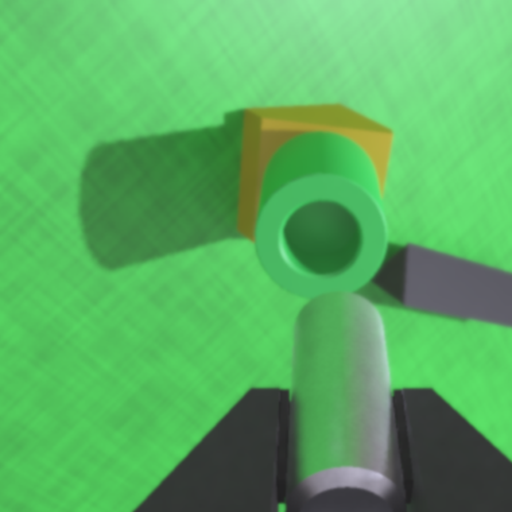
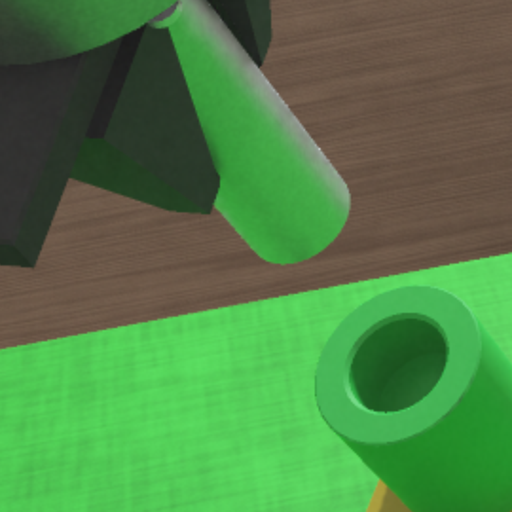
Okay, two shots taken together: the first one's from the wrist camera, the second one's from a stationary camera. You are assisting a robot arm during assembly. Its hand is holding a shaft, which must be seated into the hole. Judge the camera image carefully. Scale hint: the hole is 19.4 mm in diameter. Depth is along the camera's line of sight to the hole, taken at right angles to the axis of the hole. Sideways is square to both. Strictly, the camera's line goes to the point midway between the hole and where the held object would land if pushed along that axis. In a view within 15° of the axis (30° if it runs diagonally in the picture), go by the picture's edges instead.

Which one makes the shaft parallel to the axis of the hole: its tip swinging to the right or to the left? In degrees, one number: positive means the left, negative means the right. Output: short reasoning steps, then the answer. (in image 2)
Tip at (304, 222)
30 mm back along its center line: (214, 111)
If it were straight, that would be at (211, 111)
The difference has a component of 2.1 px to the right
At about 6.69 px/mm, that's 2.1 / 6.69 = 0.3 mm
Its rear end leans asin(0.3 / 30) = 1° that way, so its tip points to the left
So: -1

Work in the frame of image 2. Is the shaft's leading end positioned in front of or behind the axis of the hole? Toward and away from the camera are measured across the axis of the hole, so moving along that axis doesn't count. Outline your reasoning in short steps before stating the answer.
Image 2: tip at (304, 222), hole at (395, 363)
Image 1: tip at (338, 326), hole at (320, 240)
Let g be the gap along the axis, d the offset away from image 2's camera, and s the offset to the right in image 2
s ≈ 3.7 mm
In image 2 it looks 26.9 mm out along the axis: 0.64 g + 0.76 d - 0.01 s = 26.9
In image 1 it looks 17.5 mm out along the axis: 0.39 g - 0.69 d + 0.61 s = 17.5
Solving: g = 40.9 mm, d = 1.0 mm
So: Behind

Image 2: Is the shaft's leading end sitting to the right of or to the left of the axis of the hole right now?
Right

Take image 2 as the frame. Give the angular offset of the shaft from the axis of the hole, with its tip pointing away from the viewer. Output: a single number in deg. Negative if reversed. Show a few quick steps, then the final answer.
Tip at (304, 222)
30 mm back along its center line: (214, 111)
If it were straight, that would be at (211, 111)
The difference has a component of 2.2 px toward the viewer
At about 4.54 px/mm, that's 2.2 / 4.54 = 0.5 mm
Its rear end leans asin(0.5 / 30) = 1° that way, so its tip points away from the viewer
So: 1
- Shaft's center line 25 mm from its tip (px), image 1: (340, 395)
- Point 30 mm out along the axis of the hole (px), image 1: (321, 295)
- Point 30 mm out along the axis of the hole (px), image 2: (319, 274)
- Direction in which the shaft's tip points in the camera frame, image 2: [0.36, 0.42, 0.84]
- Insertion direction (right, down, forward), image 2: [0.37, 0.42, 0.83]
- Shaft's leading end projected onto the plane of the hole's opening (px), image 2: (408, 346)
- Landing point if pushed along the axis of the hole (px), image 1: (334, 246)

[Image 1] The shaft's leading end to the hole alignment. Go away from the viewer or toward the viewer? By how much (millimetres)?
1.9 mm toward

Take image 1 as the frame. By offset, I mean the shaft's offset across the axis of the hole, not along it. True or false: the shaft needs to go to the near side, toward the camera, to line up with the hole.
True
